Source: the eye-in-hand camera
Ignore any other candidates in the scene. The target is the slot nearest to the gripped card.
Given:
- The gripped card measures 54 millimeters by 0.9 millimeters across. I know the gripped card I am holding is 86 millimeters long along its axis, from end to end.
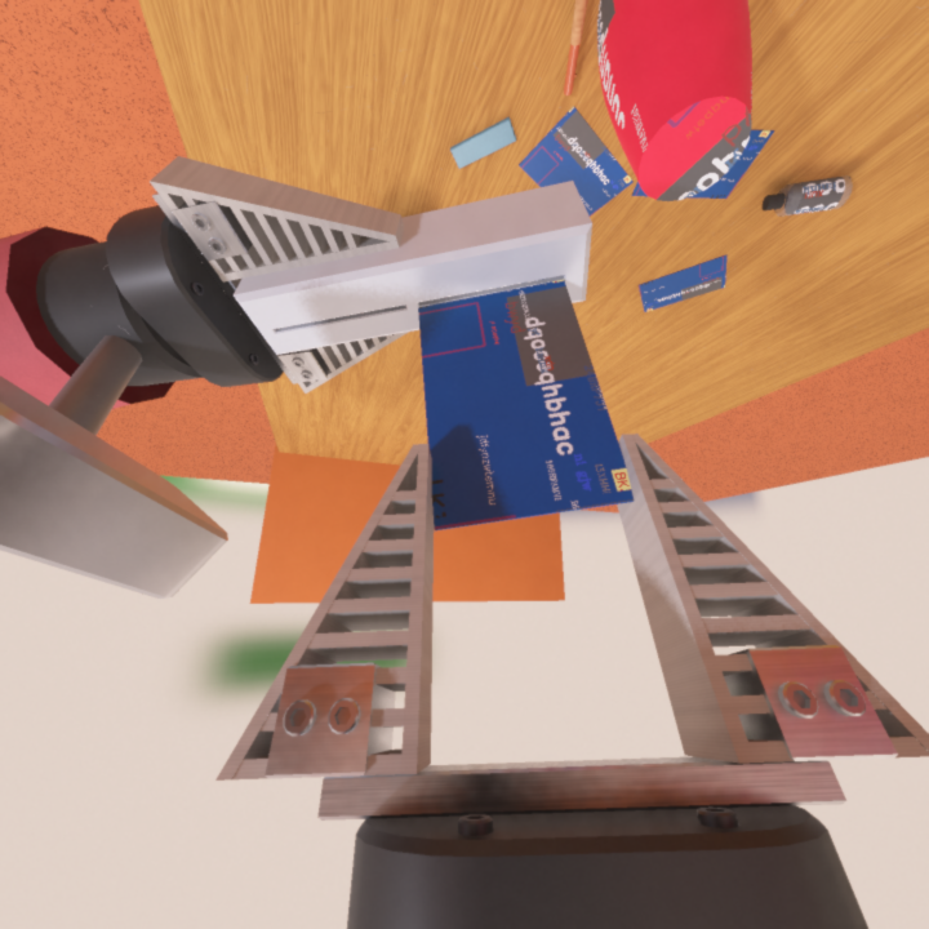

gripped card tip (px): (490, 294)
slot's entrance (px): (489, 291)
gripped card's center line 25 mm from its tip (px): (500, 345)
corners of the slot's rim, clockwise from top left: (420, 302), (562, 276), (562, 280), (421, 306)
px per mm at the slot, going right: 2.7
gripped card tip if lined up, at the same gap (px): (490, 294)
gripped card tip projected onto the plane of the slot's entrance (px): (489, 291)
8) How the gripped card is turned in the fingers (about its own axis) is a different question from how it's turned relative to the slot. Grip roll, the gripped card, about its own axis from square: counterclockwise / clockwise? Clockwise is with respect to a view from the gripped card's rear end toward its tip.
counterclockwise
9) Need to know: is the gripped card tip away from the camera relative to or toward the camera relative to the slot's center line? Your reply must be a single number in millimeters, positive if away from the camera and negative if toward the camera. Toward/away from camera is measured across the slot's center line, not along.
0.0
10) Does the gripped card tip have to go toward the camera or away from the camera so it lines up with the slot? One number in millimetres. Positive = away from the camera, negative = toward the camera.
0.0
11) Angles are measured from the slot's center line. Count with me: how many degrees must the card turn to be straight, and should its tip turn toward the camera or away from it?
8 degrees, away from the camera.
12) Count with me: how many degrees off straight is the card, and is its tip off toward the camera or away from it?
8 degrees, toward the camera.
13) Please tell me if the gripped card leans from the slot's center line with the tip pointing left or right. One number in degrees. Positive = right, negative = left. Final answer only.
-3
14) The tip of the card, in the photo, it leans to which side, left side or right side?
left
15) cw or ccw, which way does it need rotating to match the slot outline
ccw
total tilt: 9°
